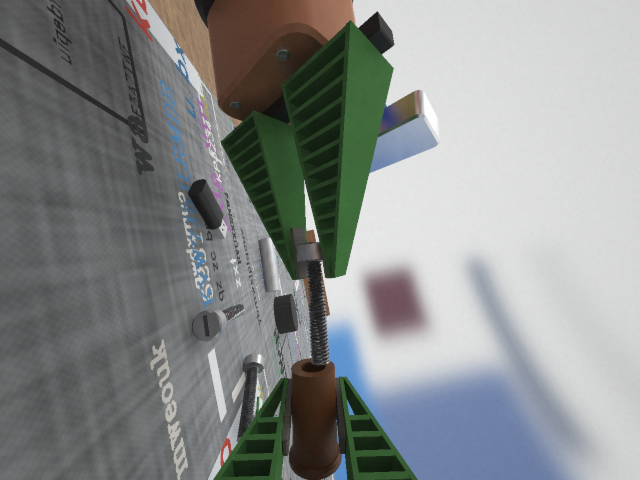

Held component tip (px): [320, 362]
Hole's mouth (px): [313, 366]
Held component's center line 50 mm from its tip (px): [313, 244]
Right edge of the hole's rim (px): [324, 366]
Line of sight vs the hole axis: 67°
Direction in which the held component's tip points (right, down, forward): [0.07, 0.99, -0.14]
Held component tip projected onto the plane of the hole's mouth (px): [320, 363]
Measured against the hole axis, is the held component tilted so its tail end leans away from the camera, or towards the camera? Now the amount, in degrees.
Away, 2°
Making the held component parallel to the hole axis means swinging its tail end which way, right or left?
Right
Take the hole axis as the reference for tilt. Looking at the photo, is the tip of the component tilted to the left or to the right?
To the right.
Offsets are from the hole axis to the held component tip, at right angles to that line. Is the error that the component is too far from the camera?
Yes
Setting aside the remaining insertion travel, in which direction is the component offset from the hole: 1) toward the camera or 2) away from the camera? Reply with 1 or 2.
2
